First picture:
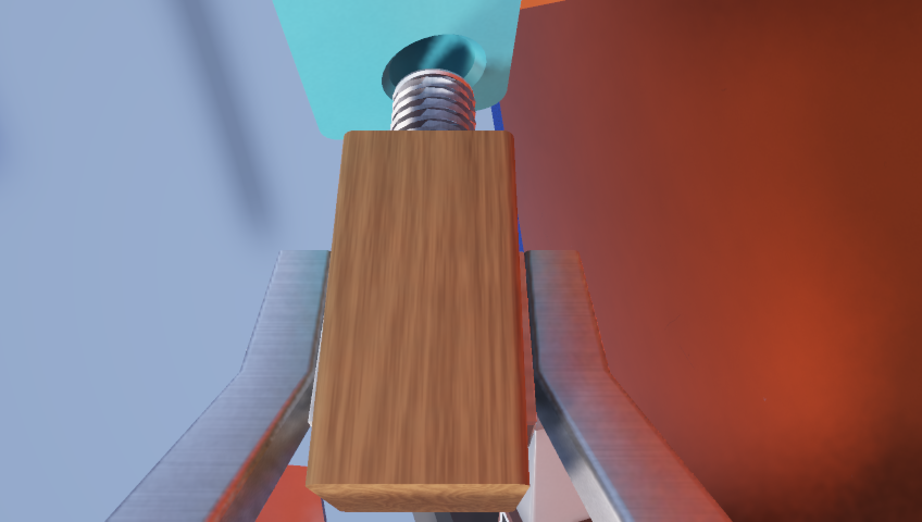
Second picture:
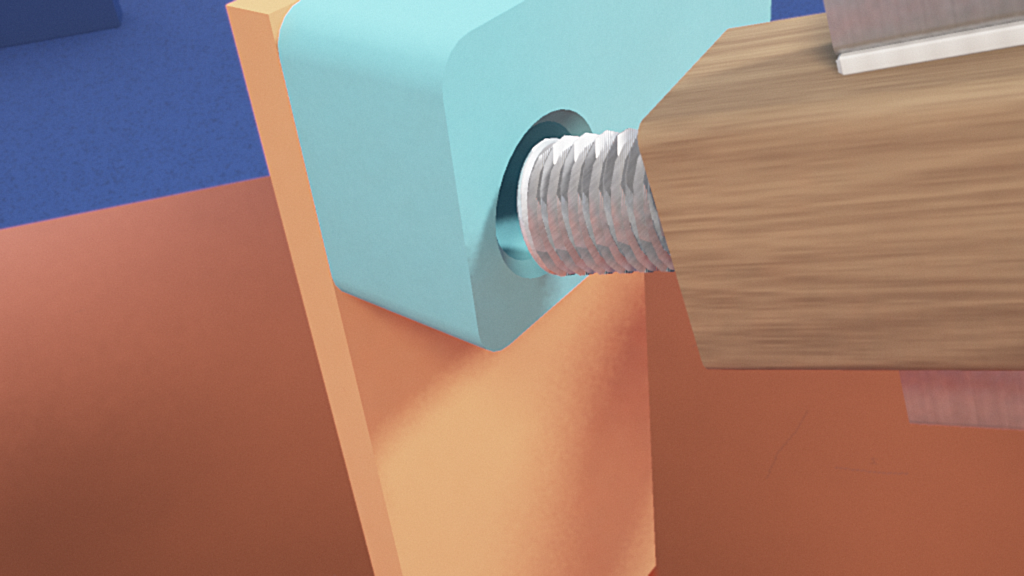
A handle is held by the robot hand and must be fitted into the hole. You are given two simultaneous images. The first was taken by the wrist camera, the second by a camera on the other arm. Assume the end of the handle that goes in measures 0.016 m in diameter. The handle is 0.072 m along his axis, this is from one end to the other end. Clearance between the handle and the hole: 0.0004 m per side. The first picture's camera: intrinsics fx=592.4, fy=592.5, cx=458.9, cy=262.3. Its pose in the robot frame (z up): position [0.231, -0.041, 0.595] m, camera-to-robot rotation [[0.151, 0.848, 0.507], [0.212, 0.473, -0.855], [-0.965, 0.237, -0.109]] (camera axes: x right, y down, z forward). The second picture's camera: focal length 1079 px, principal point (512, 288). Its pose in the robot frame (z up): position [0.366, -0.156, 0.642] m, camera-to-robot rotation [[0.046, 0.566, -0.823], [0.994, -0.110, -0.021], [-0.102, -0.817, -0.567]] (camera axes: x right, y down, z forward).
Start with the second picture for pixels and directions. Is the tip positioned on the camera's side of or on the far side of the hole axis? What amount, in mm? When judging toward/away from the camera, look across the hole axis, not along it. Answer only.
3 mm to the camera's side

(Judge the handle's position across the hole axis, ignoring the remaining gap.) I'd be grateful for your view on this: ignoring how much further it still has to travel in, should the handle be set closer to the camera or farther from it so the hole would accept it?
farther

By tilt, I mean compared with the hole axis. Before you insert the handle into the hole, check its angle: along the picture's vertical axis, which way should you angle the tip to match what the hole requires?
Up

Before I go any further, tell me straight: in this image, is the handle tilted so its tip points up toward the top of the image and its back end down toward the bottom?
No

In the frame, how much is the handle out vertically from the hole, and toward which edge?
1 mm, toward the bottom edge

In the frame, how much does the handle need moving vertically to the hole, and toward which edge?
1 mm, toward the top edge

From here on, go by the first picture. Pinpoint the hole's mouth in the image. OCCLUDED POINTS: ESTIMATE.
(434, 73)

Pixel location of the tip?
(434, 97)

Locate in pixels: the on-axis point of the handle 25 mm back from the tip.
(431, 205)

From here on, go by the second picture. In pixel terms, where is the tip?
(553, 207)

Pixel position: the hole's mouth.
(549, 195)

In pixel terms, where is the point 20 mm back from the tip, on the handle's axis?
(718, 194)

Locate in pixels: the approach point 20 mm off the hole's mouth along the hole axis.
(701, 239)

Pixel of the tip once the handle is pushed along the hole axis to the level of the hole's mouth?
(532, 201)

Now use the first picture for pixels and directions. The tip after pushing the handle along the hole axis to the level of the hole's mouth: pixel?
(430, 85)
